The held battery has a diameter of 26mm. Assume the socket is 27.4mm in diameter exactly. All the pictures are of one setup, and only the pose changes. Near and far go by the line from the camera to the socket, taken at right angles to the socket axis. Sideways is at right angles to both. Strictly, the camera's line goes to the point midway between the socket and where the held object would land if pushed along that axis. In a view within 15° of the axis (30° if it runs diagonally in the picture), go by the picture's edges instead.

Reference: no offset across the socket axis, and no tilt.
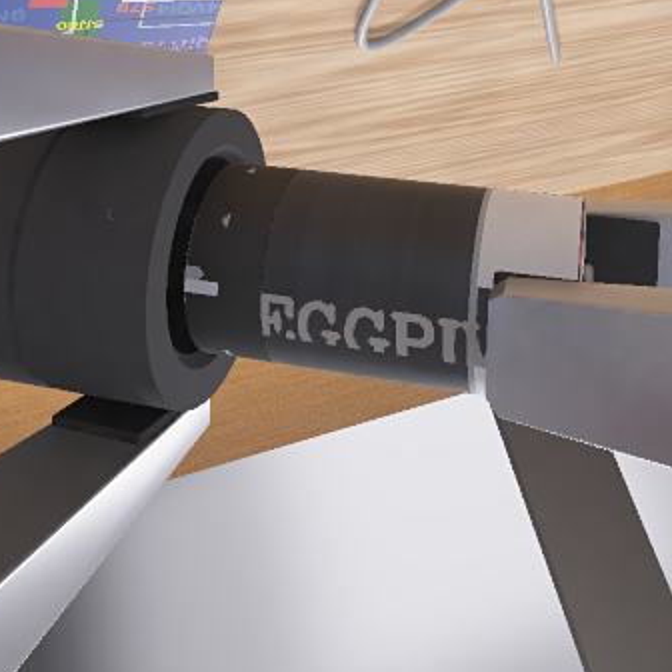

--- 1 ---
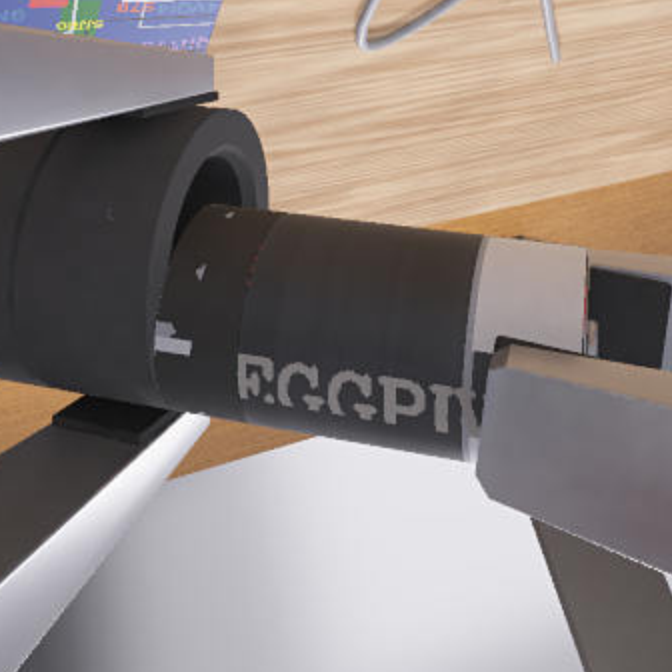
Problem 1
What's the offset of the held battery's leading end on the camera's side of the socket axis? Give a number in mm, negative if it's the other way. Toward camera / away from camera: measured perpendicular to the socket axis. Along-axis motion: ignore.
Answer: 7.5
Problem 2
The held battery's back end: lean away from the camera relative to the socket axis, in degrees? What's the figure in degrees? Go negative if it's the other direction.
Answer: 0
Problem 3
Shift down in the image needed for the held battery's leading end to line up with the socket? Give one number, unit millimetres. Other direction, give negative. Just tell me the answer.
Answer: -6.8
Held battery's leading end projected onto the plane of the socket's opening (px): [186, 302]

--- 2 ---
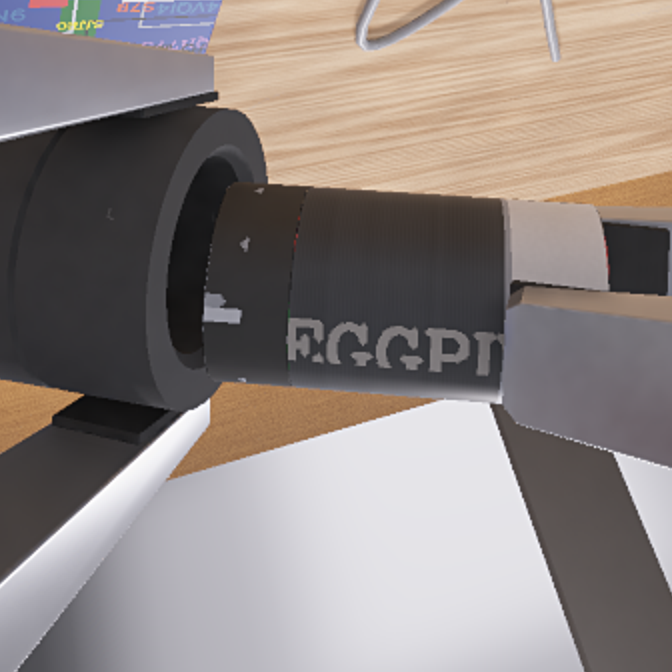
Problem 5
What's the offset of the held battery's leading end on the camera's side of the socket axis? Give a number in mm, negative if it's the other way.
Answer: 3.5
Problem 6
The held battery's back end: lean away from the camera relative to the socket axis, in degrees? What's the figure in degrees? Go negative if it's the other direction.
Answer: 10
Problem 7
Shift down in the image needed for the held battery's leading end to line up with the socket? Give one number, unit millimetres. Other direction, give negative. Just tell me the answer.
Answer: -3.0
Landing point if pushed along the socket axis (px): [203, 274]

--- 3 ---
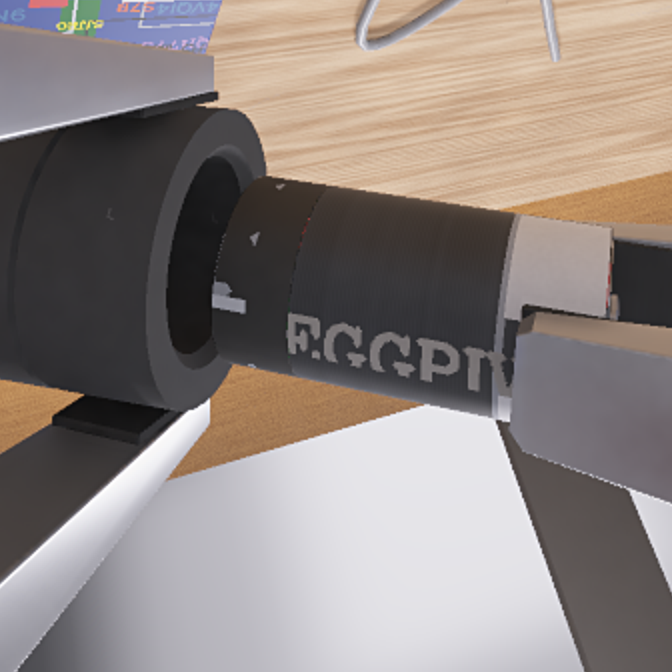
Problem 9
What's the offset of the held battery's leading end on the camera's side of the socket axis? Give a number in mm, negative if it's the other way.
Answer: -2.5
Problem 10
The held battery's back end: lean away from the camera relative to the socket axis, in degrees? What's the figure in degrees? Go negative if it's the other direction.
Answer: 0
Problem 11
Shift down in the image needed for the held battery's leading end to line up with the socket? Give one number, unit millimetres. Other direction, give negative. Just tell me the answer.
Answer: -1.2
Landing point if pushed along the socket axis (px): [221, 263]

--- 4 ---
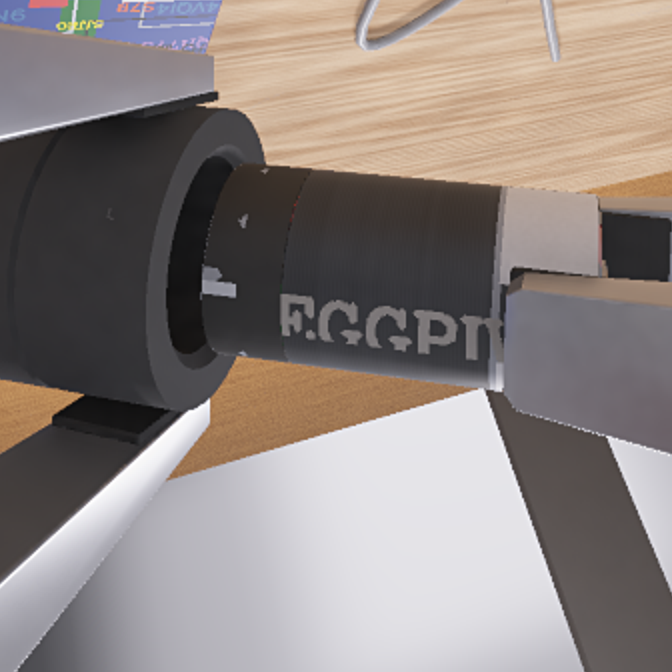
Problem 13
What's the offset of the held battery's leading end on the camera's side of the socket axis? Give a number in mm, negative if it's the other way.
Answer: 0.4
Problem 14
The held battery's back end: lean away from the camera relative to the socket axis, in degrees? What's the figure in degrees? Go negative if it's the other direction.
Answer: 3
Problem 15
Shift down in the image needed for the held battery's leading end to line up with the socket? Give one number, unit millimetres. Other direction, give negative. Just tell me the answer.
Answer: 0.1
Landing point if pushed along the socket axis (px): [215, 253]
